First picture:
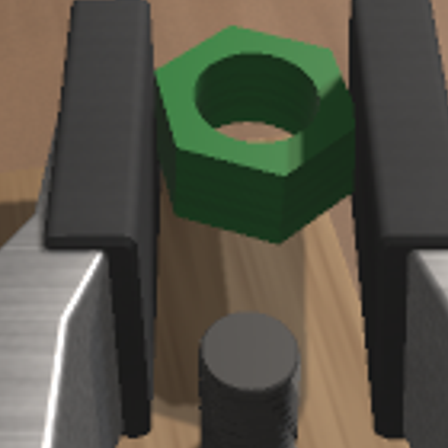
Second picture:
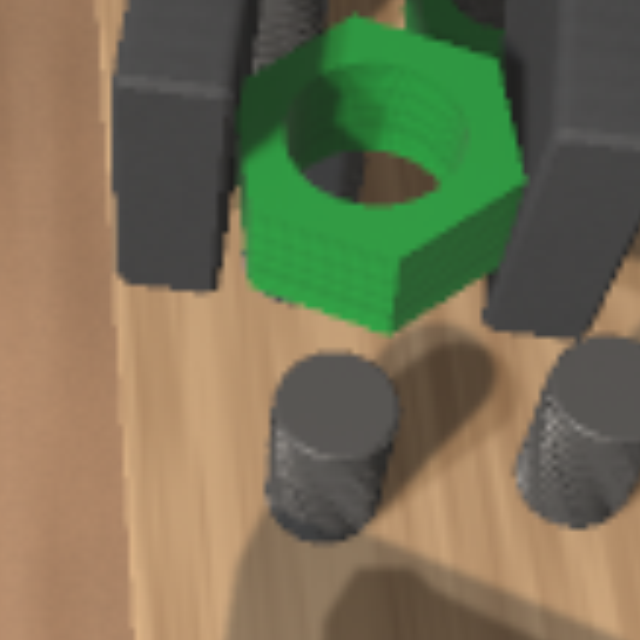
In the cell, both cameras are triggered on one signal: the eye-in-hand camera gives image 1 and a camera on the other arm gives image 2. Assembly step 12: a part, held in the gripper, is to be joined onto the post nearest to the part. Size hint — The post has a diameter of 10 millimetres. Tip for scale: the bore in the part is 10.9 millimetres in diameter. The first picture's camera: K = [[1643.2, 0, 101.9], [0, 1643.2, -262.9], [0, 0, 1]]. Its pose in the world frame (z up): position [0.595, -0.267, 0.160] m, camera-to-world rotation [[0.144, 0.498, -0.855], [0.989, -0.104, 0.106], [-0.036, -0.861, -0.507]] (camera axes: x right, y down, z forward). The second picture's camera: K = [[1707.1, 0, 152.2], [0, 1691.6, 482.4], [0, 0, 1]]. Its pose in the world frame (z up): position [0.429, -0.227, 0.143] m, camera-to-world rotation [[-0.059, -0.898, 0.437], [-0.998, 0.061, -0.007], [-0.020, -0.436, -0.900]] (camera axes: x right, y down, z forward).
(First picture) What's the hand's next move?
It's lined up and straight, so push it straight on.
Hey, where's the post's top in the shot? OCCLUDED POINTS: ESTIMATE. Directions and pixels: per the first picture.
x=249, y=349
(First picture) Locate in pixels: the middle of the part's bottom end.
x=251, y=166
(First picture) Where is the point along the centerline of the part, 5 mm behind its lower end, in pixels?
x=254, y=125
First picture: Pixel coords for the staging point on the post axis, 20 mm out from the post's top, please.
x=251, y=201
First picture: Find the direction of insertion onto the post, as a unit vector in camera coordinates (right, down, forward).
[0.04, 0.86, 0.51]
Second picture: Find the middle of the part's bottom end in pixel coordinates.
x=367, y=217
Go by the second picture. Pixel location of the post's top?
x=336, y=403
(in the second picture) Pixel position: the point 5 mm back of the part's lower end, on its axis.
x=372, y=168
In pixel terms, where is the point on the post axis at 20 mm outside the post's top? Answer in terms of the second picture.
x=360, y=259
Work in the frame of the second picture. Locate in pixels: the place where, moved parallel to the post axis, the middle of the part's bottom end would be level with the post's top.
x=337, y=400
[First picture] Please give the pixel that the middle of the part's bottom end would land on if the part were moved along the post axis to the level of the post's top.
x=249, y=351
